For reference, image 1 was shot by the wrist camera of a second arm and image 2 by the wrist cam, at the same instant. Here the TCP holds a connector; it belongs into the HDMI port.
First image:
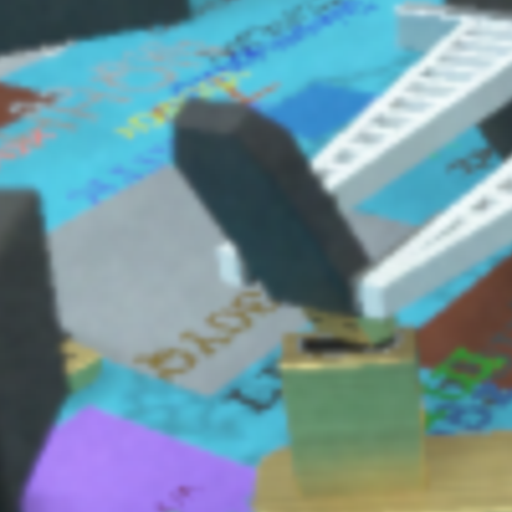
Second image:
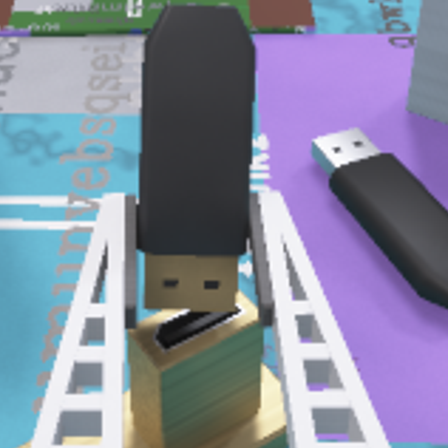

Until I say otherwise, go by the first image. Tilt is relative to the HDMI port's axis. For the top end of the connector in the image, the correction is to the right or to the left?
right
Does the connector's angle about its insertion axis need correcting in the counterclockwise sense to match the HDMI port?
Yes.
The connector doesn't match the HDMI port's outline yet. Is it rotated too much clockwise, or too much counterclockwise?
It's rotated too much clockwise.
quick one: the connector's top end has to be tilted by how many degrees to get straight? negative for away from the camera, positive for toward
-21°
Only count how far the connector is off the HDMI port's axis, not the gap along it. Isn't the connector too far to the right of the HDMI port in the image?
Yes
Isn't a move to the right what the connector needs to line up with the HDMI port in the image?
No
